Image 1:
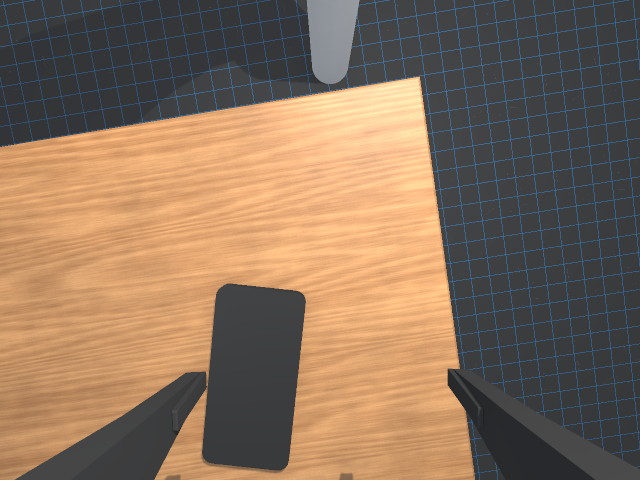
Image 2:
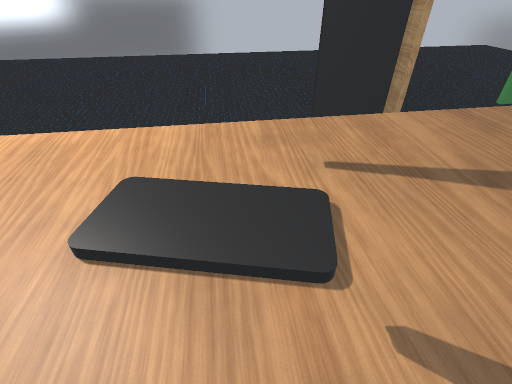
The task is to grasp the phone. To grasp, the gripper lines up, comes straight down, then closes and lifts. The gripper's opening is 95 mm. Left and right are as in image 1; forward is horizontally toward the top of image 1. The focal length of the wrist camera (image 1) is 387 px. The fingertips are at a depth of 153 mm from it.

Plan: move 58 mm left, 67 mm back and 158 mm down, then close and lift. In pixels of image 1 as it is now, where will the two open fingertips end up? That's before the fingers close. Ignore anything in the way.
(196, 374) and (312, 372)

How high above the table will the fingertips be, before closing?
4 mm

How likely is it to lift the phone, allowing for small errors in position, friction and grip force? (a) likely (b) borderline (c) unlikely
a
